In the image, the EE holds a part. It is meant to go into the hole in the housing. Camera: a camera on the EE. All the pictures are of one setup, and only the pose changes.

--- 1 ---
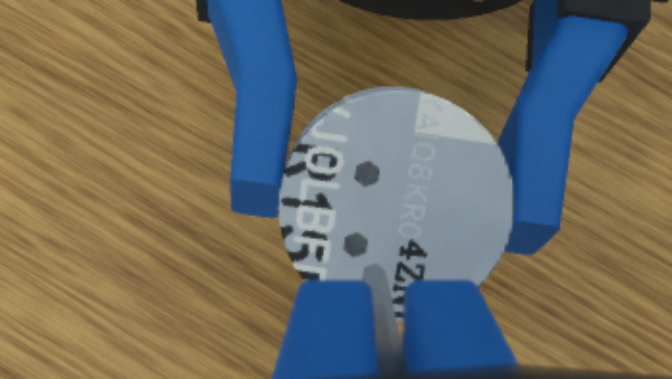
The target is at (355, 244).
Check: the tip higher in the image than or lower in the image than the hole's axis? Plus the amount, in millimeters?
lower, 2.7 mm
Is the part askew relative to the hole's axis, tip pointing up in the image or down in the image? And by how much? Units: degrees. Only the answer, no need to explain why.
0°
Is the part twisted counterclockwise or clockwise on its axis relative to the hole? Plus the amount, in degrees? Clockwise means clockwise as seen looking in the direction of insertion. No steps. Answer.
clockwise, 2°
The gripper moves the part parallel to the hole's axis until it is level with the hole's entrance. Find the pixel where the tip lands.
(370, 259)
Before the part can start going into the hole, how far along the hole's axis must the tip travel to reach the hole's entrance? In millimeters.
Unclear when looking along the axis: probably 3 to 20 mm. A look from the side would help.

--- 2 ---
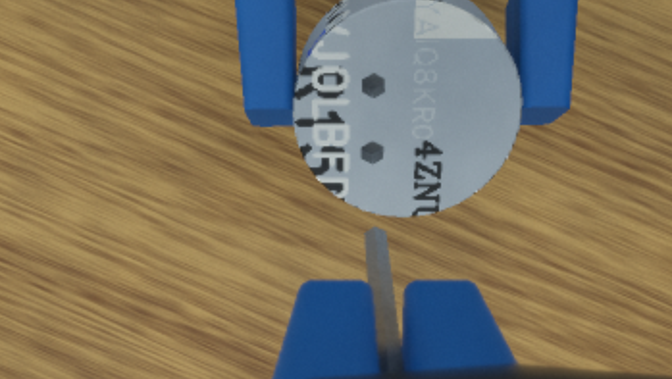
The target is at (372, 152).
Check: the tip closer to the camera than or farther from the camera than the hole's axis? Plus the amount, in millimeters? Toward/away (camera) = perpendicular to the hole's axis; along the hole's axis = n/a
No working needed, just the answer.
farther, 5.0 mm
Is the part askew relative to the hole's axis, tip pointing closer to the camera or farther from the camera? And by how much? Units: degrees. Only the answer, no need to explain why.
farther, 6°
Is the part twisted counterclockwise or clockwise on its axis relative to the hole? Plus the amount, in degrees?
counterclockwise, 6°
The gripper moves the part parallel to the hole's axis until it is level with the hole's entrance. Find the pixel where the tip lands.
(370, 177)
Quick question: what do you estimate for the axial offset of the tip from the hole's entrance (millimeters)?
24.6 mm

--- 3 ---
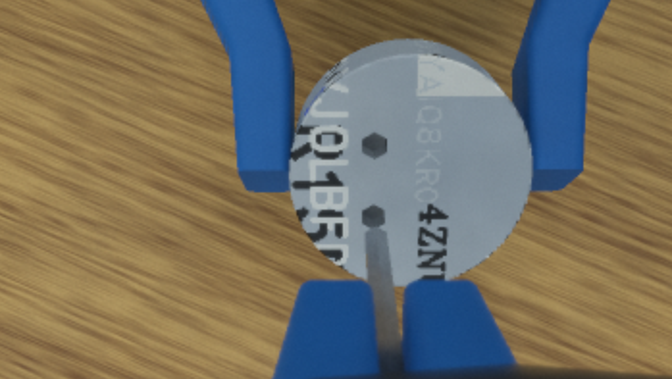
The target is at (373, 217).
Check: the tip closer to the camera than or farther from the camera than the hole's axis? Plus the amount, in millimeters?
0.0 mm
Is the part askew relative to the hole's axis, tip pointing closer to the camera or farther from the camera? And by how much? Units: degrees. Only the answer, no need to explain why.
0°
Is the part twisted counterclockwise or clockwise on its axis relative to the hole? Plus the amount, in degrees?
0°
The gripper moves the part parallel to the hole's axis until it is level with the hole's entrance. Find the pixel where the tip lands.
(373, 217)
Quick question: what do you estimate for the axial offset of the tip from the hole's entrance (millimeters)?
9.7 mm

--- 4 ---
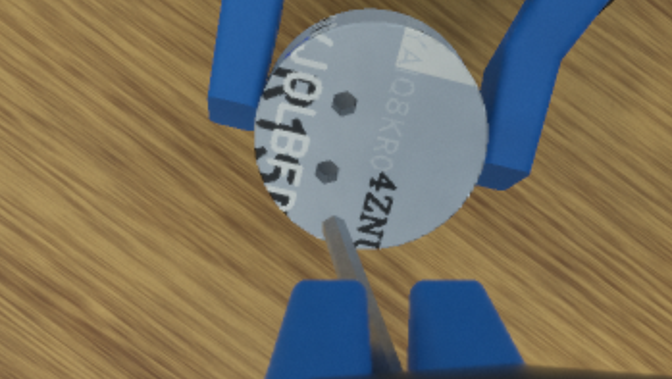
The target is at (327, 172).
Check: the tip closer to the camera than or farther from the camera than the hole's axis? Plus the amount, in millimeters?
farther, 3.4 mm
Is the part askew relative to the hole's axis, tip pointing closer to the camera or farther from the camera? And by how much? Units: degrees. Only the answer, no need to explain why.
closer, 2°
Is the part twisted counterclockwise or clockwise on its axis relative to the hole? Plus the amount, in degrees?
counterclockwise, 14°
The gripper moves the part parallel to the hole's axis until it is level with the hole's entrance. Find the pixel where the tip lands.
(334, 189)
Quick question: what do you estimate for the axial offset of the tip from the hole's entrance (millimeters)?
18.0 mm

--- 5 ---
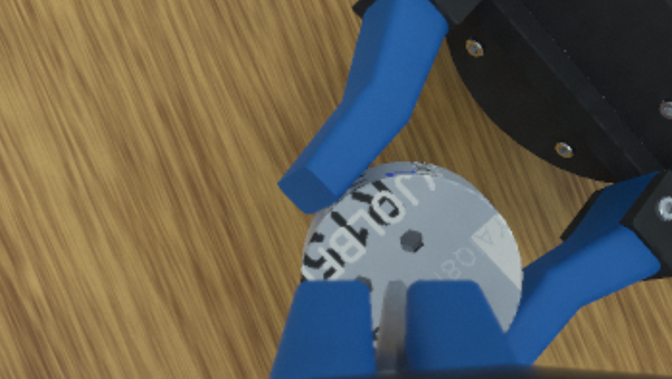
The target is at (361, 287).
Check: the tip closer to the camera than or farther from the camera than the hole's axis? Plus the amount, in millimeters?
closer, 3.6 mm
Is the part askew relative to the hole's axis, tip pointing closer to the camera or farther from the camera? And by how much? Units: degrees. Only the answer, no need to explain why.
farther, 7°
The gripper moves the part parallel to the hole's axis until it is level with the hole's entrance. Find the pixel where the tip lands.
(389, 263)
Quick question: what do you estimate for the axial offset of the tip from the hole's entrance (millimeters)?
17.2 mm

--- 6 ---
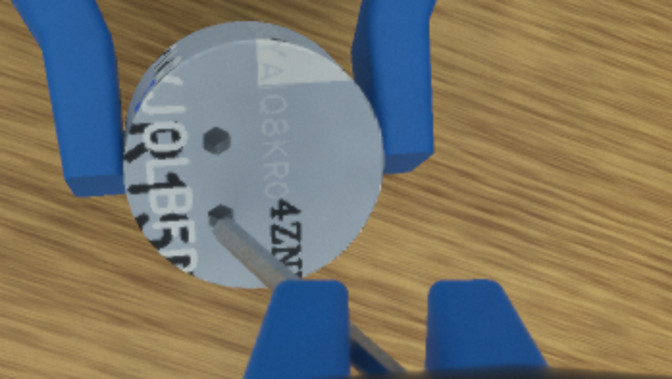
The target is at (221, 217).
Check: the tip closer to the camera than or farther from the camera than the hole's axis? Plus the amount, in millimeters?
0.0 mm
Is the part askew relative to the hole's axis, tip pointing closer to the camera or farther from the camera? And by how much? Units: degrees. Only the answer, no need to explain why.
closer, 7°
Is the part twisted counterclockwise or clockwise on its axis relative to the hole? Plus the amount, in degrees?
counterclockwise, 22°
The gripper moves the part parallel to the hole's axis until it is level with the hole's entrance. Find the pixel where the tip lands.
(220, 217)
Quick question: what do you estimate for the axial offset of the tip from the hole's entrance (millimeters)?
4.6 mm

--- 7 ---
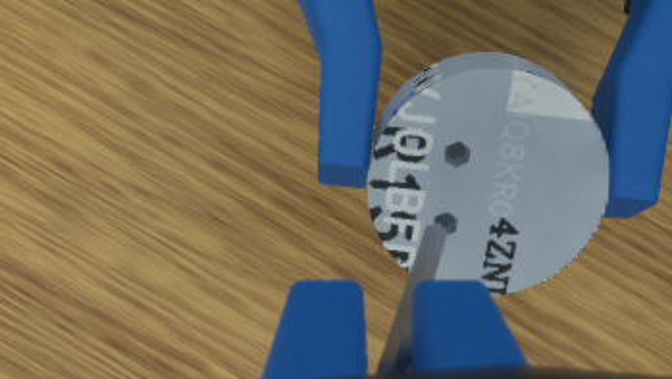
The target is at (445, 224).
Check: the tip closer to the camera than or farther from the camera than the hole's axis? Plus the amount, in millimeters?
closer, 3.5 mm
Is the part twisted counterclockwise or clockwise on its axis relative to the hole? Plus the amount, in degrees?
clockwise, 4°
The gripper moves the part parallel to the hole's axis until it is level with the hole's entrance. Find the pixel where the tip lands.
(432, 208)
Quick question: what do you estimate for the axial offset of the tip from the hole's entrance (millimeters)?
12.1 mm

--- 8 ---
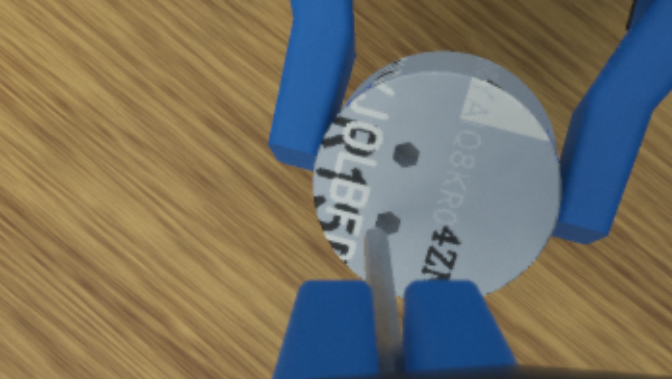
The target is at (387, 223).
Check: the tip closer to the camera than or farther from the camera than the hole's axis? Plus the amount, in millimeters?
closer, 0.4 mm
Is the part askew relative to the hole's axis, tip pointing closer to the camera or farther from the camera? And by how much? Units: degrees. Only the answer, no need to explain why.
farther, 5°
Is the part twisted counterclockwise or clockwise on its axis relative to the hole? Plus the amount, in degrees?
clockwise, 1°
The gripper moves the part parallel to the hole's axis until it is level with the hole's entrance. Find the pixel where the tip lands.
(381, 219)
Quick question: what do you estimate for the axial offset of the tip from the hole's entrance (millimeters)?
7.9 mm
